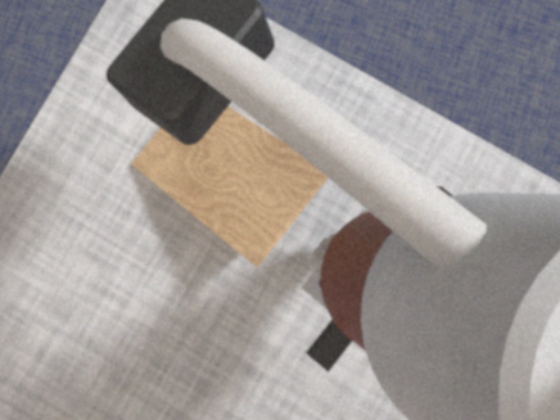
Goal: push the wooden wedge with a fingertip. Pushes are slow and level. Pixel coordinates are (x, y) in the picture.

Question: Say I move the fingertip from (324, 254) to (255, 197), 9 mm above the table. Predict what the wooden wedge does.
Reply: It slides along with almost no turn.

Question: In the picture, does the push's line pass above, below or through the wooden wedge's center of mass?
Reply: Through it

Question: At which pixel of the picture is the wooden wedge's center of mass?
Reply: (238, 182)

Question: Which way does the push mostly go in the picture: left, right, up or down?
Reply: left
